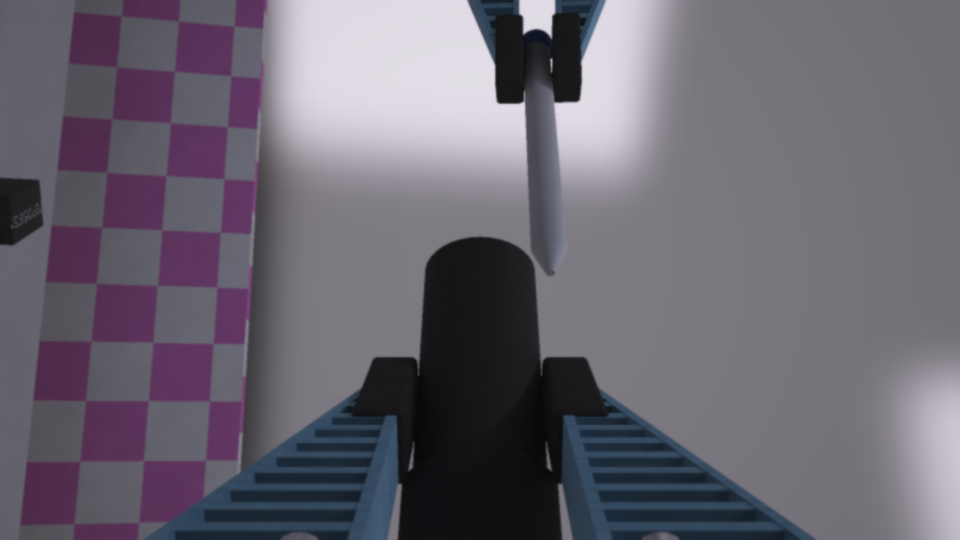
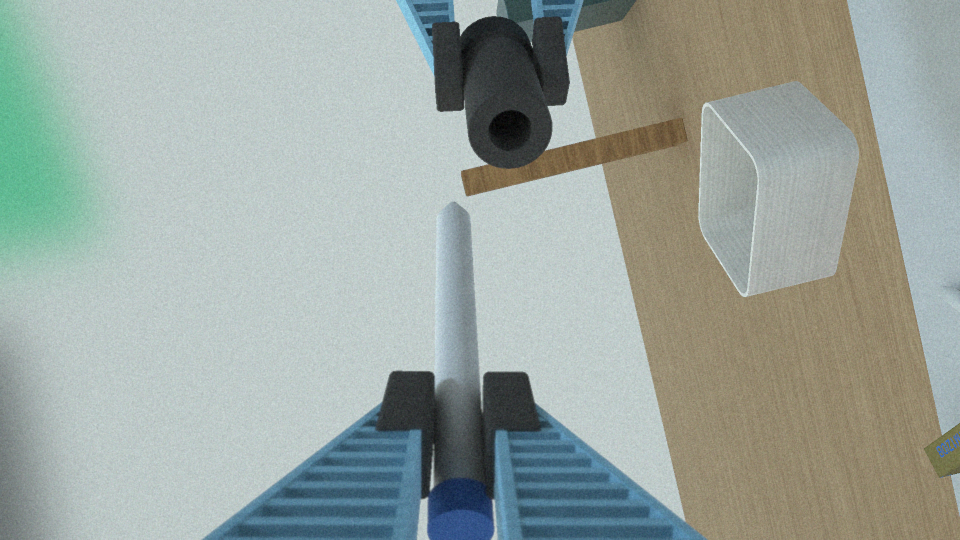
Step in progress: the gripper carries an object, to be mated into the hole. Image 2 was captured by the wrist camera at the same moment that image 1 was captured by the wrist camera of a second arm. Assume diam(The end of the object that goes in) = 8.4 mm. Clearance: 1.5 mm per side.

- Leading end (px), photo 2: (453, 204)
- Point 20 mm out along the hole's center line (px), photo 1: (480, 204)
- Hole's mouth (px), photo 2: (510, 130)
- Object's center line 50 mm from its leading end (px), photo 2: (456, 330)
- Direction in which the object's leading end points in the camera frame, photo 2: [-0.04, -0.57, 0.82]
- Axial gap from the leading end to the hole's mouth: 12.4 mm
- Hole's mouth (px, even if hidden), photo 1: (480, 273)
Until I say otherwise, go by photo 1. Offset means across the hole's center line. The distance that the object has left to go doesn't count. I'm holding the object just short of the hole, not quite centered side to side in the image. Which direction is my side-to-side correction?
Leftward.
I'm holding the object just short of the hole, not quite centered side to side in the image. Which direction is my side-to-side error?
Rightward.
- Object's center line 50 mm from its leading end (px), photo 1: (541, 136)
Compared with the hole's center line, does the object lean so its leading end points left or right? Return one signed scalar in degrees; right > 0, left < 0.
-1
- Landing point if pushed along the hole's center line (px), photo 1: (553, 316)
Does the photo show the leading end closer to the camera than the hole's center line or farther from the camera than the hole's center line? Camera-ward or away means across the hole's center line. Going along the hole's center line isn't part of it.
Farther
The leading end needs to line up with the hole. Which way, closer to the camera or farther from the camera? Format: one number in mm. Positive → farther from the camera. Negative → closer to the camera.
-15.0
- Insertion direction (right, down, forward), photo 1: [0.00, 0.75, -0.66]
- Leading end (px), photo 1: (550, 272)
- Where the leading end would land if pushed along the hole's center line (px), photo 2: (451, 182)
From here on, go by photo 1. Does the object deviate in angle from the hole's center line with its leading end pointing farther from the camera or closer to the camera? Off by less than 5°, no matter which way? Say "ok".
ok
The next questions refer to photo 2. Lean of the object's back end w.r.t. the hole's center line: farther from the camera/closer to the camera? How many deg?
Farther, 1°
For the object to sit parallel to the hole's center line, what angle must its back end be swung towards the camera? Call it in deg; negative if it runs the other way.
1
